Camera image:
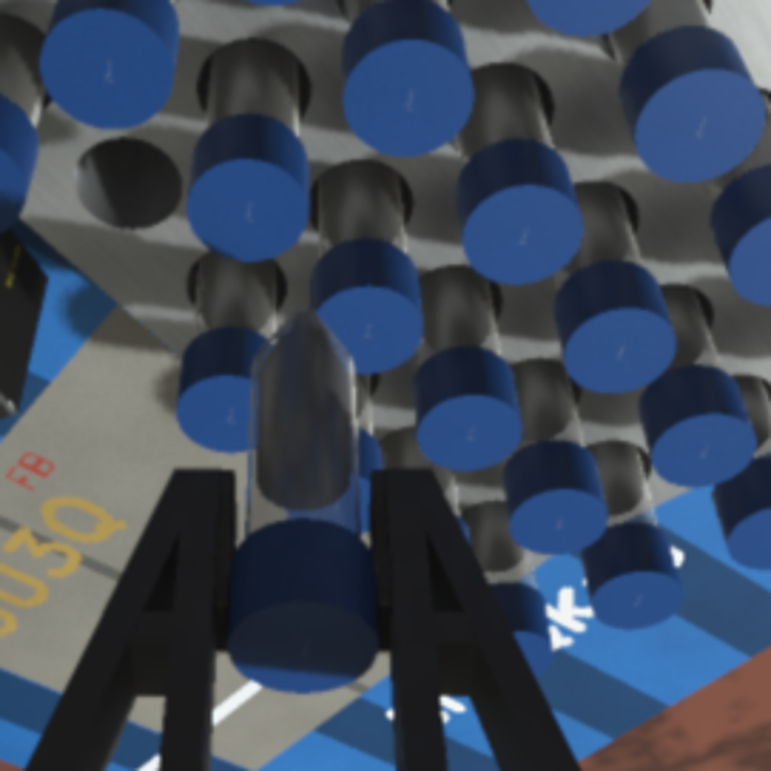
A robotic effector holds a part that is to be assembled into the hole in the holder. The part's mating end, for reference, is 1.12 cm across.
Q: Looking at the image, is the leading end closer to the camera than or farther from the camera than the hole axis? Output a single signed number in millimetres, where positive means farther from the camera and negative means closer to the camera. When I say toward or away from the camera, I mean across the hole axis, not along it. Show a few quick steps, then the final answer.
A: Leading end at [303, 314], hole at [128, 184]
Gap along the axis ≈ 29.8 mm
Pushed straight in, it lands at [303, 172]
Its miss has a component of 30.5 px closer to the camera
Scale that way ≈ 6.49 px/mm
Offset = 30.5 / 6.49 = 4.7 mm
Final answer: -4.7
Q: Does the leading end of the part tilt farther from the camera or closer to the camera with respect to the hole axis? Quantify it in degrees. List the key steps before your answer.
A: If it were straight, the part would be seen about 39° from end-on
It's seen about 39° from end-on
Its back end leans 39 - 39 = 0°
Final answer: 0 degrees
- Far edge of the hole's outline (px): [126, 229]
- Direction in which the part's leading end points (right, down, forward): [0.00, -0.69, 0.72]
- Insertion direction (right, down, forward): [0.00, -0.69, 0.72]
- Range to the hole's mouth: 17.8 cm
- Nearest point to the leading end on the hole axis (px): [103, 327]
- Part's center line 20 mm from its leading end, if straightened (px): [303, 435]
